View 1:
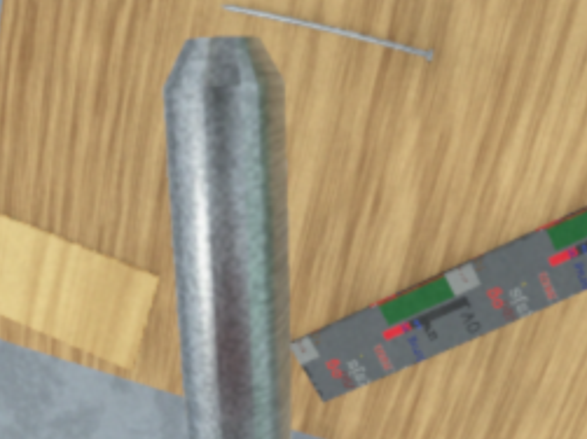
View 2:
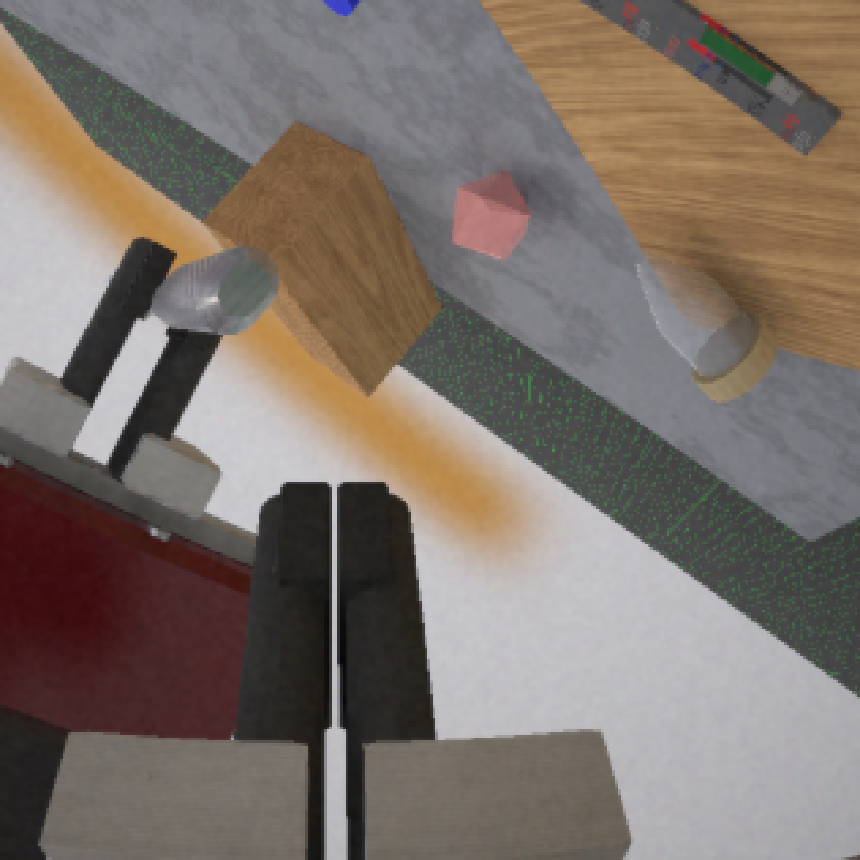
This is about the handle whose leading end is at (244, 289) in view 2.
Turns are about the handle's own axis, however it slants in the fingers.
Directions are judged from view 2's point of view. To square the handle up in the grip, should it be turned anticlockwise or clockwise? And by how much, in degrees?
anticlockwise, 14°
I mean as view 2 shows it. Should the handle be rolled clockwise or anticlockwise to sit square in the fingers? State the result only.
anticlockwise
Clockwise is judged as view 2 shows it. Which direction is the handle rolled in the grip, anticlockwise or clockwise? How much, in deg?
clockwise, 14°
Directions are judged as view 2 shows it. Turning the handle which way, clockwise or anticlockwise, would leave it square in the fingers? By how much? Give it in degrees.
anticlockwise, 14°
